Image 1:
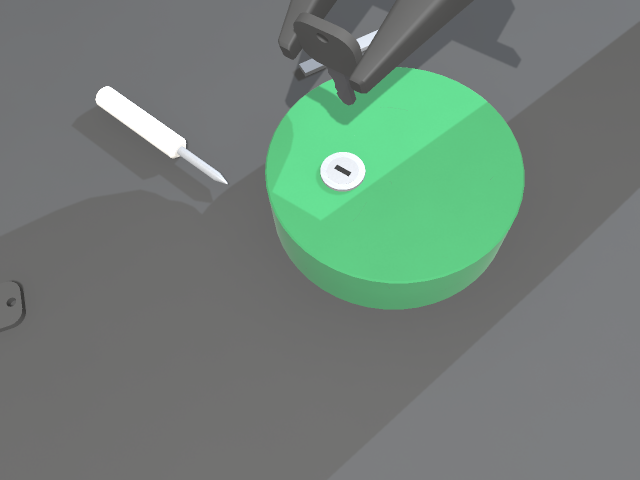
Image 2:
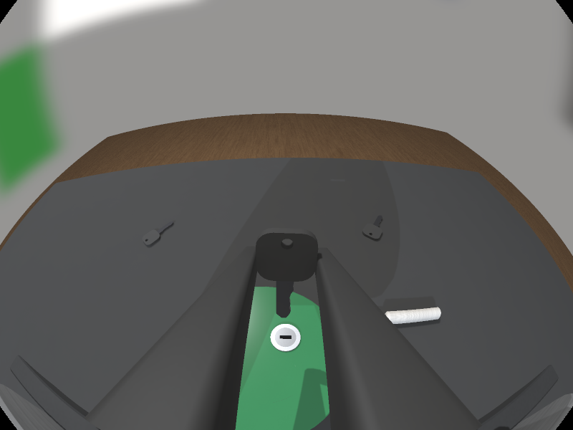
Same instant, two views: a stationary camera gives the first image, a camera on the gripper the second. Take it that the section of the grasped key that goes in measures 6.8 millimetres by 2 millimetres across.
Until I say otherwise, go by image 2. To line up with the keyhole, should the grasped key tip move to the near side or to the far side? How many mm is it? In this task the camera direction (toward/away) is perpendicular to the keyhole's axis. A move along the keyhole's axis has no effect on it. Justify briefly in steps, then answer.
Image 2: lower end at (283, 315), keyhole at (285, 337)
Image 1: lower end at (347, 101), keyhole at (342, 170)
Let g be the gap along the axis, d the offset away from image 2's camera, and s the offset to the right in image 2
s ≈ -1.0 mm
In image 2 it looks 9.5 mm out along the axis: 0.29 g + 0.96 d + 0.01 s = 9.5
In image 1 it looks 23.0 mm out along the axis: 0.55 g - 0.7 d + 0.46 s = 23.0
Solving: g = 39.9 mm, d = -2.2 mm
Answer: Far side, 2.2 mm
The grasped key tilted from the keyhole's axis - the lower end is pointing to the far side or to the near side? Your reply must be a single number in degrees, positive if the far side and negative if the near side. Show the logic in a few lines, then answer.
Lower end at (283, 315)
30 mm back along its center line: (286, 263)
If it were straight, that would be at (283, 280)
The difference has a component of 19.0 px to the far side
At about 2.47 px/mm, that's 19.0 / 2.47 = 7.7 mm
Its upper end leans asin(7.7 / 30) = 15° that way, so its lower end points to the near side
Answer: -15
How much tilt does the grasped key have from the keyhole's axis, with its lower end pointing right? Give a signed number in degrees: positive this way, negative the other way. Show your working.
Lower end at (283, 315)
30 mm back along its center line: (286, 263)
If it were straight, that would be at (283, 280)
The difference has a component of 2.0 px right
At about 3.01 px/mm, that's 2.0 / 3.01 = 0.7 mm
Its upper end leans asin(0.7 / 30) = 1° that way, so its lower end points left
Answer: -1
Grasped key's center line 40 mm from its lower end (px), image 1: (324, 31)
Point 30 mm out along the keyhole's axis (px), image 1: (342, 123)
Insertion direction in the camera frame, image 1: [0.04, 0.45, 0.89]
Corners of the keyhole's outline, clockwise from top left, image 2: (279, 335), (291, 335), (291, 339), (279, 338)
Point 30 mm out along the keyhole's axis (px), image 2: (285, 319)
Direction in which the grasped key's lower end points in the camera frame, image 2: [-0.04, 0.90, 0.44]
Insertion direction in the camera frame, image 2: [-0.01, 0.76, 0.65]
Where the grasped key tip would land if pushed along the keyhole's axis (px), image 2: (283, 340)
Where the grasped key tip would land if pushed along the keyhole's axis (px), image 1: (347, 168)
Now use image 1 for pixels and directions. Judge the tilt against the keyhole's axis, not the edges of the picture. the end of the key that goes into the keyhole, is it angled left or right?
right
